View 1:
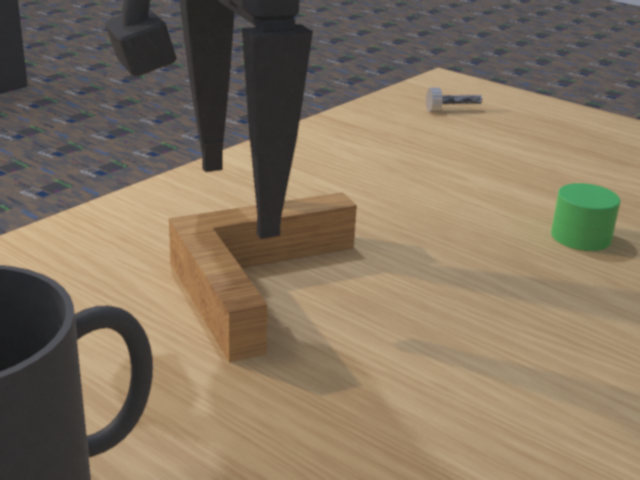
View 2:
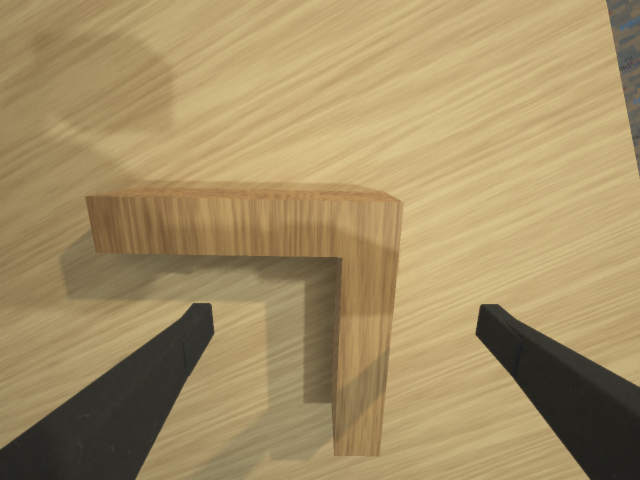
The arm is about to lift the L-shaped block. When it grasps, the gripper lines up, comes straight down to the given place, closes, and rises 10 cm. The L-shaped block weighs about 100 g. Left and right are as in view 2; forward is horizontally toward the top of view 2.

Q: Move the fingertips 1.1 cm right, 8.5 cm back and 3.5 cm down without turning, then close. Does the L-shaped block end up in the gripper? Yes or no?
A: Yes

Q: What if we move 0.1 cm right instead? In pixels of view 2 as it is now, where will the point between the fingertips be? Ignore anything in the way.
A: (348, 319)

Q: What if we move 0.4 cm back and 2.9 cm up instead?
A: (353, 388)
